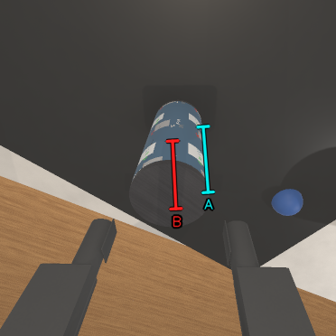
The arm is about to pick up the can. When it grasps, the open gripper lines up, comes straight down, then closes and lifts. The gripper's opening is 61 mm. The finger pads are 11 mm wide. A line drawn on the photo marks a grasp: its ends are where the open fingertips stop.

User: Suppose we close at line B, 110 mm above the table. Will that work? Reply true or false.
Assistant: true
